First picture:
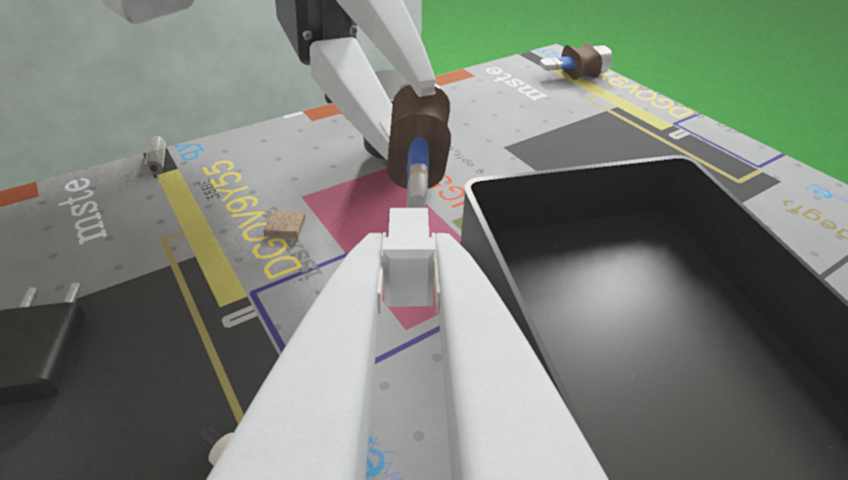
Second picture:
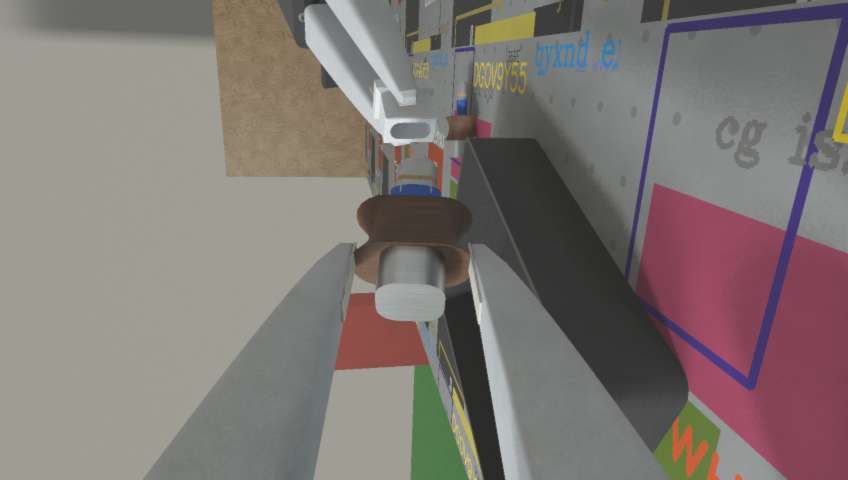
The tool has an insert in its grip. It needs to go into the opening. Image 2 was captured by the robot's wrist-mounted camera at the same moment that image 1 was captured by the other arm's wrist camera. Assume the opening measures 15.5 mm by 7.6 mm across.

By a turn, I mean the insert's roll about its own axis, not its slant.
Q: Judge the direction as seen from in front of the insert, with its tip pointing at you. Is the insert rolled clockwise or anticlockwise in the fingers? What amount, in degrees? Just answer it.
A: 0 deg
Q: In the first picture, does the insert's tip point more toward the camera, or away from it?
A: toward
